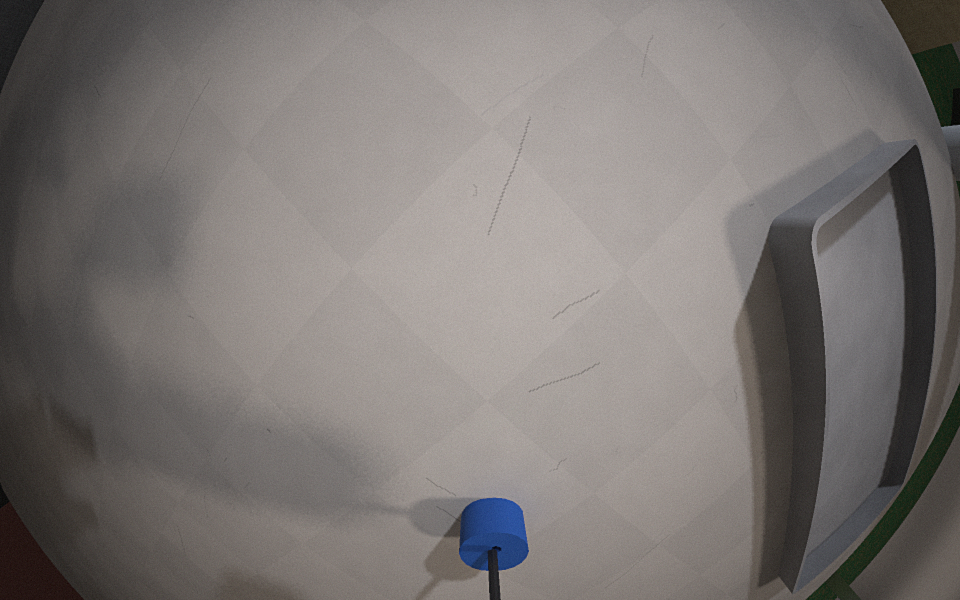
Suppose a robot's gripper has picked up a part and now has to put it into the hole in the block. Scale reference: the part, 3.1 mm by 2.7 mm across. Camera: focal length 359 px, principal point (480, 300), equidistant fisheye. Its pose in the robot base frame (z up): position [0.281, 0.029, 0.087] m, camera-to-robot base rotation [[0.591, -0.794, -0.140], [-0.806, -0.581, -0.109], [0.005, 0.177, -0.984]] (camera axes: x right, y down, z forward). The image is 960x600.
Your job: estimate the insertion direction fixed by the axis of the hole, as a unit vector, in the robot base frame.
[0.00, 0.00, -1.00]
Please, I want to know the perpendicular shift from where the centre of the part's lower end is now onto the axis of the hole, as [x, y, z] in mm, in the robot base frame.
[0.1, -1.2, 0.0]
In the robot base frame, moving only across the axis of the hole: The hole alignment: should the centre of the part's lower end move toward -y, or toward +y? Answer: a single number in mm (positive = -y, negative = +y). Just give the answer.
1.2
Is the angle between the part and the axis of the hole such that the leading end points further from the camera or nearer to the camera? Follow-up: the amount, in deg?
2 degrees further
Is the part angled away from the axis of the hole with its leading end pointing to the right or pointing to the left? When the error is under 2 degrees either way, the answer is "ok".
ok
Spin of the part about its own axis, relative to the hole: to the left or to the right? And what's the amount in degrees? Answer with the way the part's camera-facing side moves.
Can't tell exactly from this view: probably between 28 degrees left and 9 degrees right. A closer look or another angle would help.
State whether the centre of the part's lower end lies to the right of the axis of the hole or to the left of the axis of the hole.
left
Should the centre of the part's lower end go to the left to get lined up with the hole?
no
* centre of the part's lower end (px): (492, 551)
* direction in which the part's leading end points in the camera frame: [-0.01, -0.14, 0.99]
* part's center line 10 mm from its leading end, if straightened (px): (493, 578)
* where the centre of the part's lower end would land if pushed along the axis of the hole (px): (492, 548)
